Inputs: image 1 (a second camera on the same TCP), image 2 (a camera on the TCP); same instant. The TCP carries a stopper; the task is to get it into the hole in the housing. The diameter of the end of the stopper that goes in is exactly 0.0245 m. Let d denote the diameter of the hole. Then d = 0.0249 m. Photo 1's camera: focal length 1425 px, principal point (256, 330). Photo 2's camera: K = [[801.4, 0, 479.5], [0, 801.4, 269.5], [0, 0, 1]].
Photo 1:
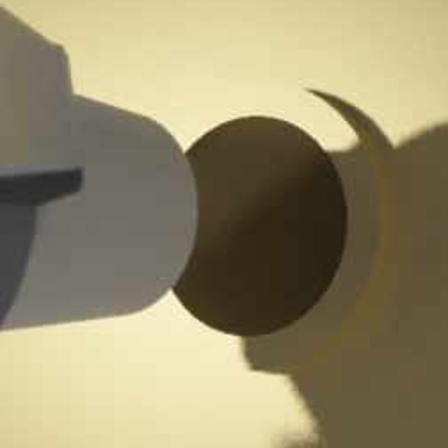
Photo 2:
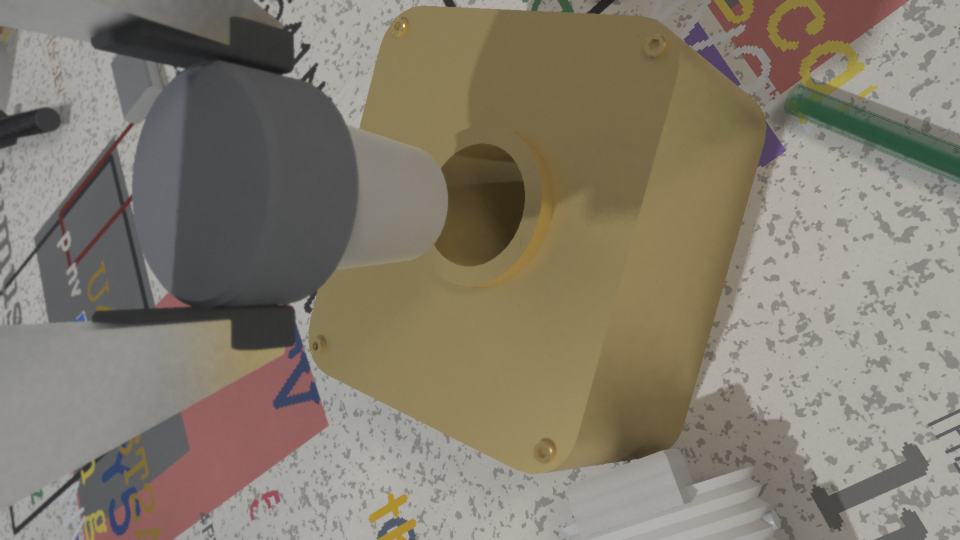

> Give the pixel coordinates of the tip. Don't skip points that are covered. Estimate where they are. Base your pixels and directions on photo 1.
(119, 214)
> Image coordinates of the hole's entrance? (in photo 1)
(248, 226)
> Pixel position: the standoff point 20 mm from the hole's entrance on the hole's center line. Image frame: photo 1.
(146, 207)
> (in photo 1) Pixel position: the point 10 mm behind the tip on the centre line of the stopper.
(48, 207)
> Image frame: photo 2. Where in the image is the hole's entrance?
(473, 204)
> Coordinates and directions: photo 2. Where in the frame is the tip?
(403, 203)
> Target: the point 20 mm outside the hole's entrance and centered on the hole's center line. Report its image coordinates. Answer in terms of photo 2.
(405, 184)
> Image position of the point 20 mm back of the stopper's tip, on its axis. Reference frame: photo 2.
(318, 195)
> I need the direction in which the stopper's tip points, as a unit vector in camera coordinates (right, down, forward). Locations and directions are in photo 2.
[0.60, 0.00, 0.80]
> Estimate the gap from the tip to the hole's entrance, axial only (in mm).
20 mm
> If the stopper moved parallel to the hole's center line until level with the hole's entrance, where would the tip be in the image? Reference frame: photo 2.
(471, 221)
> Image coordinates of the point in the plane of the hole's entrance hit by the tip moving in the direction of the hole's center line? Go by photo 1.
(222, 231)
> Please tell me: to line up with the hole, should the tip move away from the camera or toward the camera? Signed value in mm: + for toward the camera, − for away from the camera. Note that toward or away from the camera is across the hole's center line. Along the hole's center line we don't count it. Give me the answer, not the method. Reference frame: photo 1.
3
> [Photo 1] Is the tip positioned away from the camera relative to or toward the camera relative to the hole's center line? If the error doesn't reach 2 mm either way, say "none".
away
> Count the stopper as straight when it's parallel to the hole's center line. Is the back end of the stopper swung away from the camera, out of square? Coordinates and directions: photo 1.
Yes
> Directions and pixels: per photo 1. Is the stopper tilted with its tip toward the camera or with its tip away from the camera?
It's tilted 6° with its tip toward the camera.
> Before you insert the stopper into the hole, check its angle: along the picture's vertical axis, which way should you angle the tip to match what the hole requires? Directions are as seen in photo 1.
Down
